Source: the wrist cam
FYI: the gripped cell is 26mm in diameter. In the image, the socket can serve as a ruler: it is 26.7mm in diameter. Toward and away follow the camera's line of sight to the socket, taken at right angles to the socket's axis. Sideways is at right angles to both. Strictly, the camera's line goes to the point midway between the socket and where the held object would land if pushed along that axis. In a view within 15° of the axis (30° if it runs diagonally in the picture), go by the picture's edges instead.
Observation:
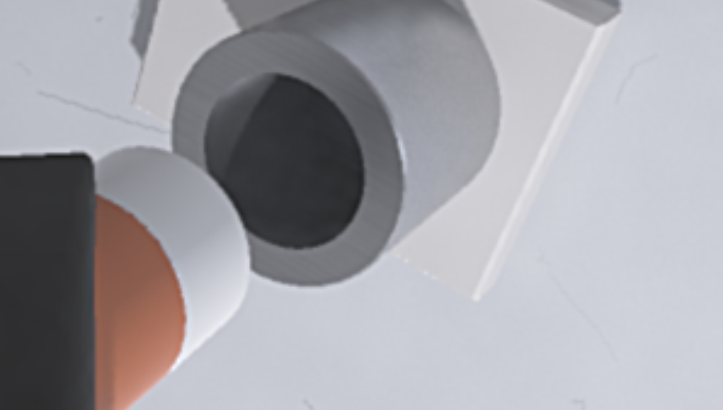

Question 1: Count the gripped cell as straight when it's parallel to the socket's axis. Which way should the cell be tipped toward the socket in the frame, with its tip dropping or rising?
dropping
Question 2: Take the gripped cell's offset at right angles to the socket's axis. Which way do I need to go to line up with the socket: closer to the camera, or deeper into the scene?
Closer to the camera.
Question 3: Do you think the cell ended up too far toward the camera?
No
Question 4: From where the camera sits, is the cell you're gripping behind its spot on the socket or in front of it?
Behind
